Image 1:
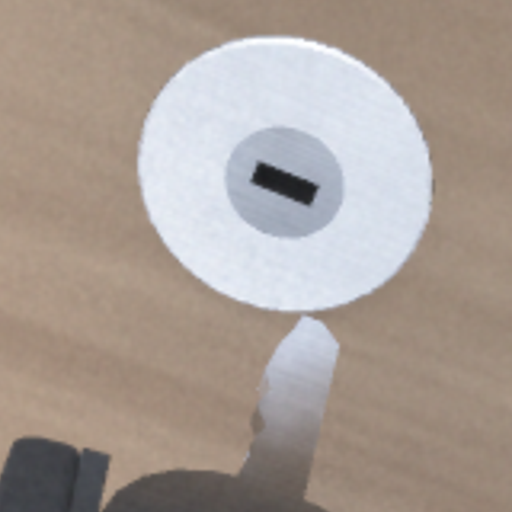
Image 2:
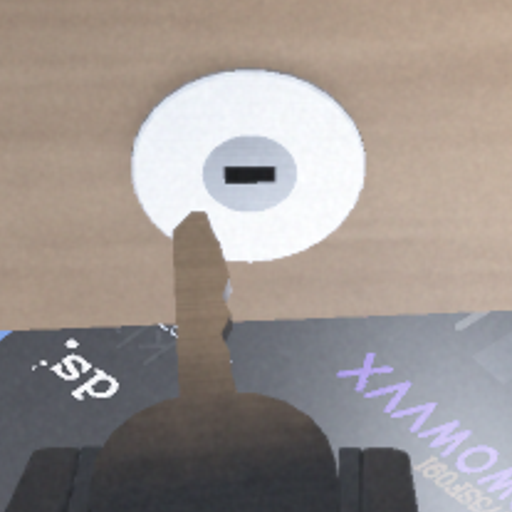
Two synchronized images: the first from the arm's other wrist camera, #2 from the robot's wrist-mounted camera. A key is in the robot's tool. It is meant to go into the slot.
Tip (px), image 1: (309, 327)
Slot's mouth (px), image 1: (284, 183)
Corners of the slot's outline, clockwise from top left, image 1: (258, 160), (319, 185), (310, 207), (249, 182)
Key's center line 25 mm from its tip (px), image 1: (270, 475)
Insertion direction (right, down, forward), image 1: [0.03, -0.57, 0.82]
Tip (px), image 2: (199, 218)
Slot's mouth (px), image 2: (250, 174)
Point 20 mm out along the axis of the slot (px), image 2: (260, 281)
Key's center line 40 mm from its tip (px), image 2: (216, 494)
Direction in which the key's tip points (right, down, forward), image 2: [-0.15, -0.76, 0.64]
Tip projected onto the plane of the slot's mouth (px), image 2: (194, 138)
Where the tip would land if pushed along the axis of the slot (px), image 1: (326, 255)
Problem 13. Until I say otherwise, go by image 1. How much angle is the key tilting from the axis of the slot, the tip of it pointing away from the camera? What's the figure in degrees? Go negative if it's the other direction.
0
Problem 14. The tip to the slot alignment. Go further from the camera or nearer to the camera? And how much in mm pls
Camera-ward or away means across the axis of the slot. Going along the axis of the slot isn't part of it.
Nearer, 6.4 mm
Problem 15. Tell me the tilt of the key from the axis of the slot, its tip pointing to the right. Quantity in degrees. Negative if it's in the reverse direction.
1
